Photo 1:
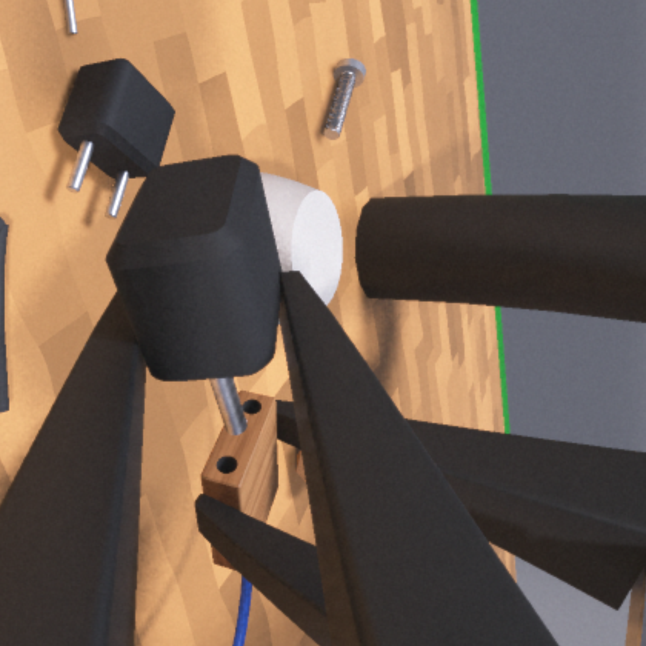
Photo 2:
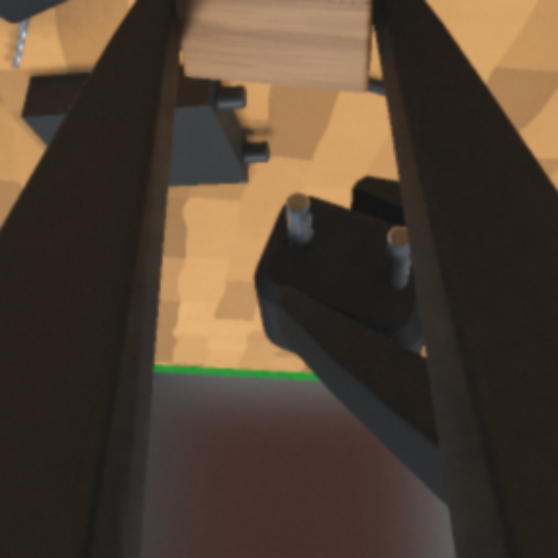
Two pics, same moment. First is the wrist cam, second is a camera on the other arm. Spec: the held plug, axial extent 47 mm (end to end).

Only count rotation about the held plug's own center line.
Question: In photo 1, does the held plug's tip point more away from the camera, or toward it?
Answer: away
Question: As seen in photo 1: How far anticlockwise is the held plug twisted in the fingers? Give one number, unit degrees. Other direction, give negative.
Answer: -10
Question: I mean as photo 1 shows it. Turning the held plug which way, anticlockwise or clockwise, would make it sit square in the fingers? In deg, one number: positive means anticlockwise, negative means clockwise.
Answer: 10
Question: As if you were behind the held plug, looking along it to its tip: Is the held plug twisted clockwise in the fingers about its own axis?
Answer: yes
